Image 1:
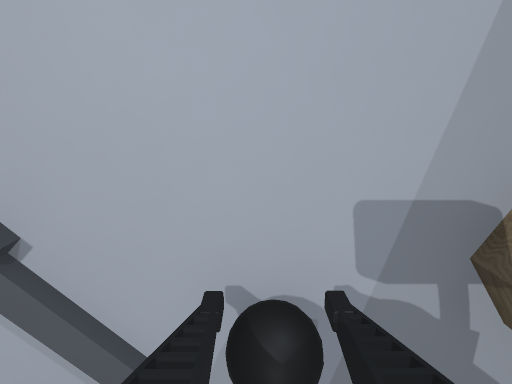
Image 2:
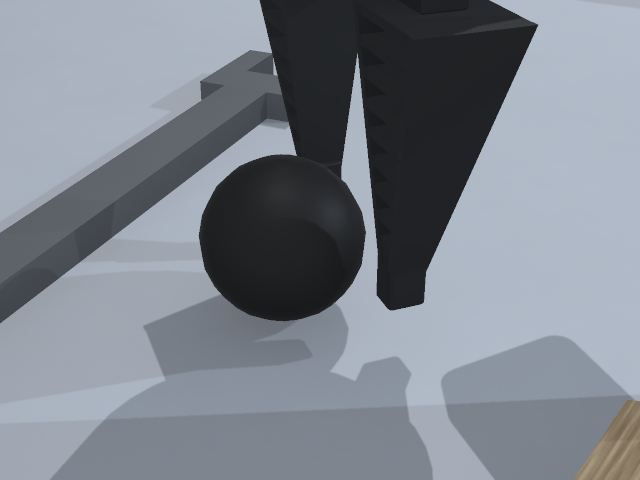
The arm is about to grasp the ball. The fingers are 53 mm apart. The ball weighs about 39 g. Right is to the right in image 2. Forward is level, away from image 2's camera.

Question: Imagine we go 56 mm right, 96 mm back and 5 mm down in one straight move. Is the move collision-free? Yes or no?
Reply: No
